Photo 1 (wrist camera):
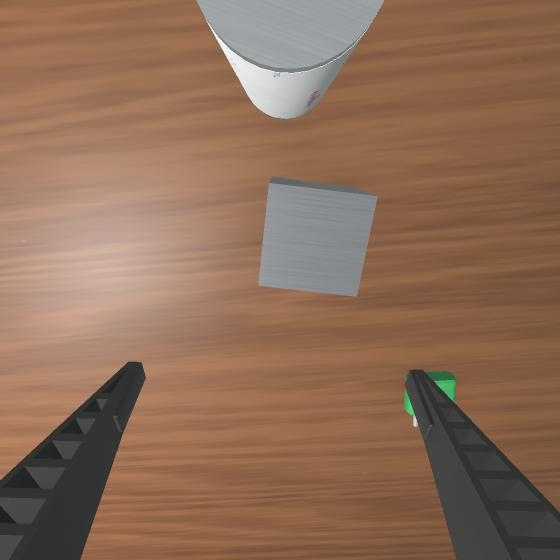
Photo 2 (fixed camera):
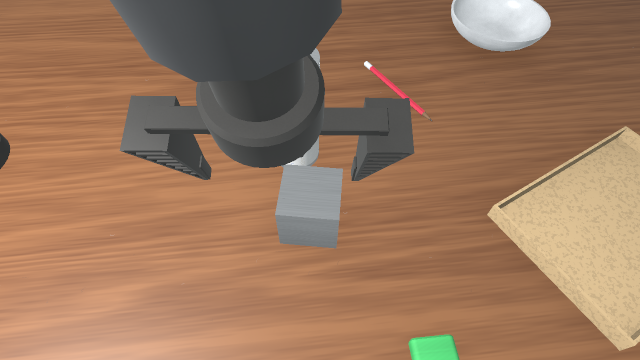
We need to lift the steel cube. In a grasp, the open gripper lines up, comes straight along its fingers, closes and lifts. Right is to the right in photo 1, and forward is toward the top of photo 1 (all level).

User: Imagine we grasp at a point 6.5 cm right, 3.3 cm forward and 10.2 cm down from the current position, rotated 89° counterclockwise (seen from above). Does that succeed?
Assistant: No
